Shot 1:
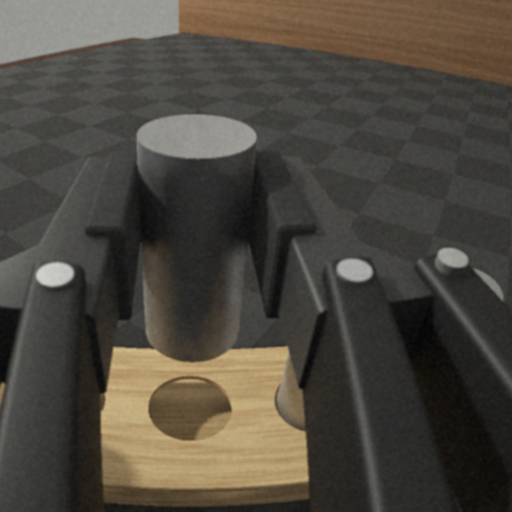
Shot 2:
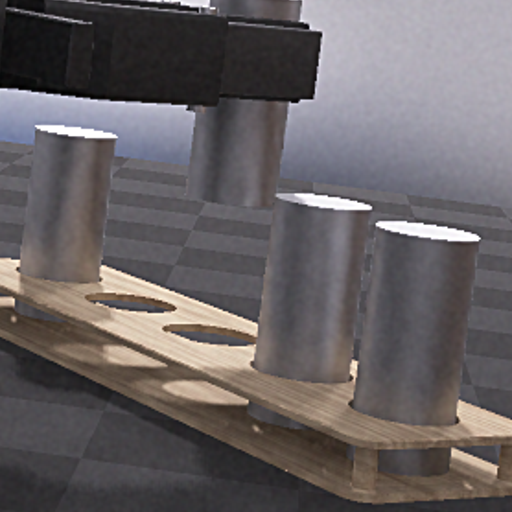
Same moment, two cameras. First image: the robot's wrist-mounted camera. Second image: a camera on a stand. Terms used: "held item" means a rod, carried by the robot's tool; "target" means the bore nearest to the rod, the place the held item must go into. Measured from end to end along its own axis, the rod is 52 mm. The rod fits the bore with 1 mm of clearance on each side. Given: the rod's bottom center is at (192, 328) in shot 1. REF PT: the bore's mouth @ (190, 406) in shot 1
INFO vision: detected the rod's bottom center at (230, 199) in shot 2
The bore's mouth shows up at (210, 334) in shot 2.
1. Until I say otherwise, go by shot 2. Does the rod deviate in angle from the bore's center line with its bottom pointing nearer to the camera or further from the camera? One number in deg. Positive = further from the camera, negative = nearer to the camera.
0

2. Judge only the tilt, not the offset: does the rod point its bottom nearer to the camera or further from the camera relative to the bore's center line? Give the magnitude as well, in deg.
0°
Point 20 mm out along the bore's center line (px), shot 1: (191, 366)
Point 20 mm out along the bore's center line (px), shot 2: (220, 256)
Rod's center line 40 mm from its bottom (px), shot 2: (250, 40)
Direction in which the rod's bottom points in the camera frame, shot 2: [-0.12, 0.99, 0.07]
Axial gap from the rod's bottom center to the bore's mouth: 34 mm
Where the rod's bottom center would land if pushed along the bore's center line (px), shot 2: (213, 334)
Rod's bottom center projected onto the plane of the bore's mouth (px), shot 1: (189, 404)
